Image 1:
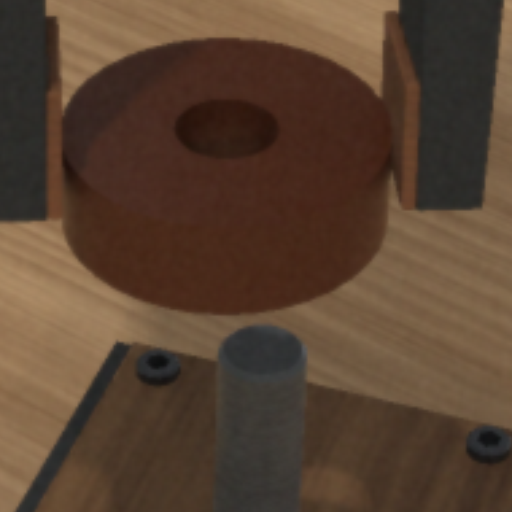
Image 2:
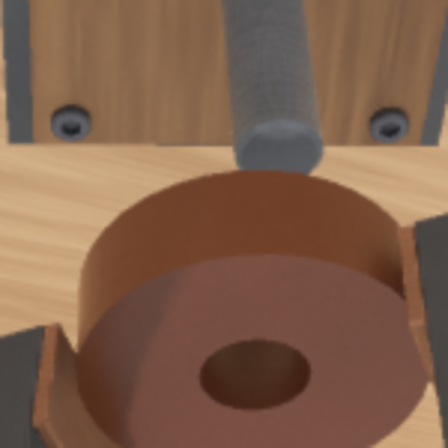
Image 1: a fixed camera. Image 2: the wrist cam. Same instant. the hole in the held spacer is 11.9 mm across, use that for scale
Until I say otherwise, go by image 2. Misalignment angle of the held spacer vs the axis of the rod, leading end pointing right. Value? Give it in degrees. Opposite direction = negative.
1

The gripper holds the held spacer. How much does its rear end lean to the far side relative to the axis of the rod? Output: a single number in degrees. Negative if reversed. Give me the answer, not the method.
-1

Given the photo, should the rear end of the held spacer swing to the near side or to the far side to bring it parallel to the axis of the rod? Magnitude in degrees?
1° to the far side
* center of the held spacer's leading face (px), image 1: (225, 215)
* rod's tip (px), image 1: (262, 349)
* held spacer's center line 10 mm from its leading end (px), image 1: (226, 144)
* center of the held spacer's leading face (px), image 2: (249, 289)
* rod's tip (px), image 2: (279, 157)
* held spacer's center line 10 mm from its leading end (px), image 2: (254, 359)
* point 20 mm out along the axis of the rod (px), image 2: (293, 284)
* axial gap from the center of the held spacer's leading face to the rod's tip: 19.6 mm
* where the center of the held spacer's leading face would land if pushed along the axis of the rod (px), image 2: (238, 165)
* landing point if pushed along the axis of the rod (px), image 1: (220, 347)
